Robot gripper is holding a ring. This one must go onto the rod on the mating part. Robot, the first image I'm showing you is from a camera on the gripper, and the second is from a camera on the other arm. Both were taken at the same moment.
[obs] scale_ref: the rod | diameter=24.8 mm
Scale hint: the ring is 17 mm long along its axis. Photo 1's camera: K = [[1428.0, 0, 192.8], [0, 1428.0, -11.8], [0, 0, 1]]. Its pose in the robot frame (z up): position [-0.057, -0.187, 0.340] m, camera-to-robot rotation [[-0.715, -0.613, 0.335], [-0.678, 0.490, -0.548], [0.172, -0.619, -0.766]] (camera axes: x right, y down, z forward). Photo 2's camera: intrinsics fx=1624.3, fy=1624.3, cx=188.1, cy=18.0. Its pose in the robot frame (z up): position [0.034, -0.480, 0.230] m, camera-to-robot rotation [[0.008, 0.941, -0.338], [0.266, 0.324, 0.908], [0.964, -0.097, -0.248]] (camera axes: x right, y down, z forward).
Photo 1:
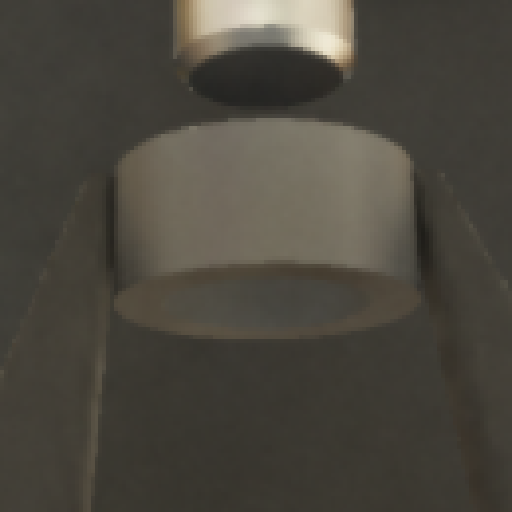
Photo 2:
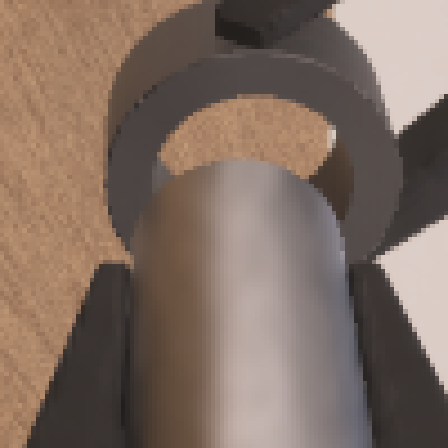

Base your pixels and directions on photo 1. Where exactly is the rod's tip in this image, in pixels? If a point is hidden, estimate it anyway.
(265, 78)
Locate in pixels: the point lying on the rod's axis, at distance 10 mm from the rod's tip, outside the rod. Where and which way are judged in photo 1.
(268, 147)
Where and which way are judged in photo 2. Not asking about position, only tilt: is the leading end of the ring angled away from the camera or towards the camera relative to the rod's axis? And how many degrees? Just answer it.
0 deg
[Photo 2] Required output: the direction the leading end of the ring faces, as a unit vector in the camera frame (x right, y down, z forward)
[0.03, 0.42, -0.91]
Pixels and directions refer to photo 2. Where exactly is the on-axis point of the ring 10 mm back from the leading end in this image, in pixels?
(248, 146)
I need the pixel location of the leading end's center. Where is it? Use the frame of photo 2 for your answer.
(253, 185)
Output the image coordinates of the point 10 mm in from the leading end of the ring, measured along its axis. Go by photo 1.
(265, 246)
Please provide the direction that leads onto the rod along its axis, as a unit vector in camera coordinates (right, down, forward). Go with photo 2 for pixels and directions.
[0.00, 0.42, -0.91]
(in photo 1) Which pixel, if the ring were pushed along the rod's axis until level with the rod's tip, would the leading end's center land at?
(259, 70)
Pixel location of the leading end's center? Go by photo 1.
(262, 171)
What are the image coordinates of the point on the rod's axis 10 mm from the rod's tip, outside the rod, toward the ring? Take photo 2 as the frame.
(234, 197)
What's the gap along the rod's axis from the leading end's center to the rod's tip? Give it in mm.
14.3 mm
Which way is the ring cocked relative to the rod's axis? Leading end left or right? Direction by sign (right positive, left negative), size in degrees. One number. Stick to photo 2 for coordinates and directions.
2
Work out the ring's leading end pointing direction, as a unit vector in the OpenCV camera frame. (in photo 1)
[-0.01, -0.89, 0.45]
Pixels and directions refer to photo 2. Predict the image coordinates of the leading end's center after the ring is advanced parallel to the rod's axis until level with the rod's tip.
(257, 247)
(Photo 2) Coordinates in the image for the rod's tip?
(236, 240)
